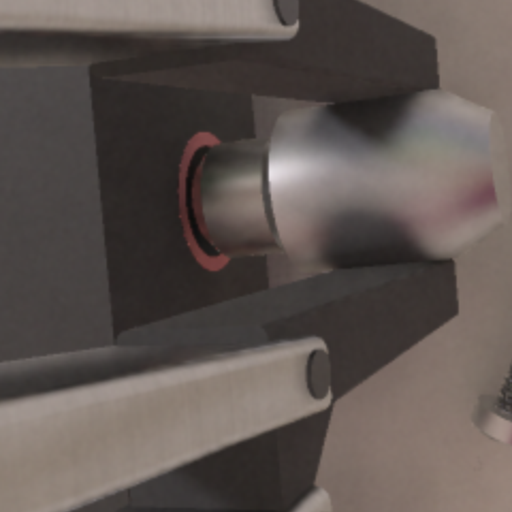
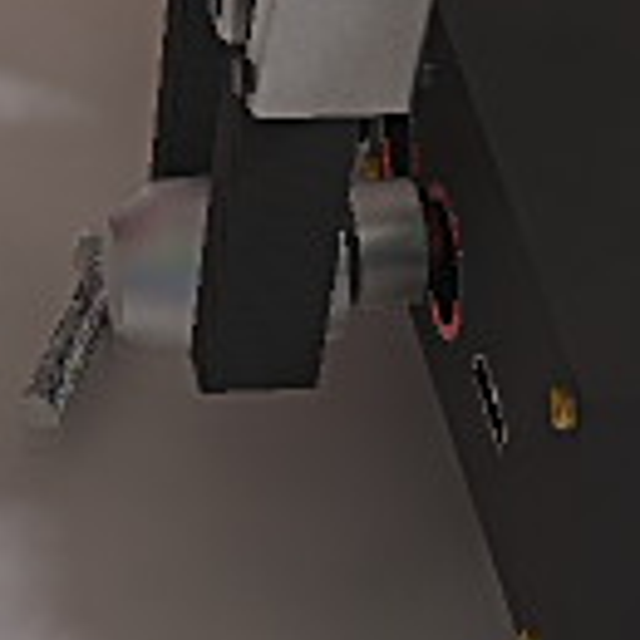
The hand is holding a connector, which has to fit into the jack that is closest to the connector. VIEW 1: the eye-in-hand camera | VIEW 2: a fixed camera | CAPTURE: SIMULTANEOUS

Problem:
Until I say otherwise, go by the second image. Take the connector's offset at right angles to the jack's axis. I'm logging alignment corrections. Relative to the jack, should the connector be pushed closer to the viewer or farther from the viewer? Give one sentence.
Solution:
It should be pushed farther from the viewer.
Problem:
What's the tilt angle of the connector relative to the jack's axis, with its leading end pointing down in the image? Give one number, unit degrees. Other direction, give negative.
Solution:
-1.8
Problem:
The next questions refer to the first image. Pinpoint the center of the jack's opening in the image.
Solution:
(210, 201)
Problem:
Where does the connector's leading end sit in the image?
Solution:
(210, 202)
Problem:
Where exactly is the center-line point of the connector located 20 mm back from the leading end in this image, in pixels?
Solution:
(339, 186)
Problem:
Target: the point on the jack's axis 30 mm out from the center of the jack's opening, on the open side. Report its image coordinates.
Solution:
(402, 184)
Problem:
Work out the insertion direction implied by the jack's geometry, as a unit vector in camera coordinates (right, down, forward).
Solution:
[-0.96, 0.08, 0.28]
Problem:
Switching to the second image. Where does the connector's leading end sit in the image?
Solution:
(430, 236)
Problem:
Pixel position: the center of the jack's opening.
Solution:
(442, 262)
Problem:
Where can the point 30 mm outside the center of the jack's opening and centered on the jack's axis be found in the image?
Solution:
(221, 283)
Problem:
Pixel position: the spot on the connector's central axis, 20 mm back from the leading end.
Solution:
(283, 255)
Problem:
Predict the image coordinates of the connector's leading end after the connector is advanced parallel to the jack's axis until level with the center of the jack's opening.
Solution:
(444, 235)
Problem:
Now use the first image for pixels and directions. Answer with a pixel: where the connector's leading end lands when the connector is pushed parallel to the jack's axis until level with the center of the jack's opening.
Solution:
(197, 203)
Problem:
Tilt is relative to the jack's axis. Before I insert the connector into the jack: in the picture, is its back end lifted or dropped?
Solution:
Lifted
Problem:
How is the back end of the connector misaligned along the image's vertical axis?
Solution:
Tilted up
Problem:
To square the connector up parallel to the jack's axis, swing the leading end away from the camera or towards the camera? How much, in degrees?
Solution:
away, 0.7°
